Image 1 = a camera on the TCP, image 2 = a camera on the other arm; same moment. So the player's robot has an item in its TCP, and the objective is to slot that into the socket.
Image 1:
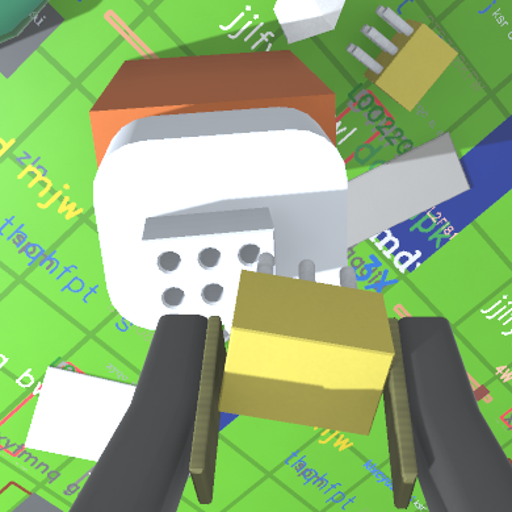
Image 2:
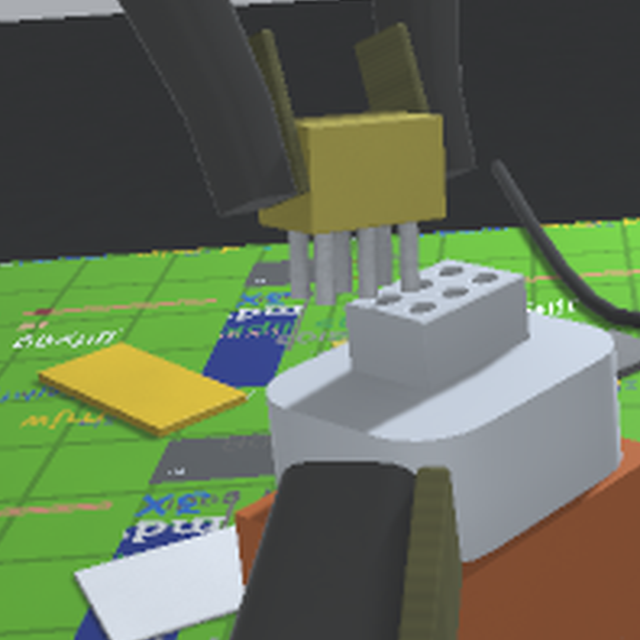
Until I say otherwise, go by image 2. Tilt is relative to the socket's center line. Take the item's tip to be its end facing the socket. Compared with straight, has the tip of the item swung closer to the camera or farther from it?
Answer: closer
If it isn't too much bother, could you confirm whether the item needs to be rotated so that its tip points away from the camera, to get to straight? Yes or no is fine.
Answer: Yes
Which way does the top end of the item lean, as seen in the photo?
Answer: Right
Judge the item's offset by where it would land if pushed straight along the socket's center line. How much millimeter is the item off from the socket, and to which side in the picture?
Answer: 13.3 mm to the left
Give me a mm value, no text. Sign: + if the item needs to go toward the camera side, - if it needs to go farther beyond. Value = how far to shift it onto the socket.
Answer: -11.6
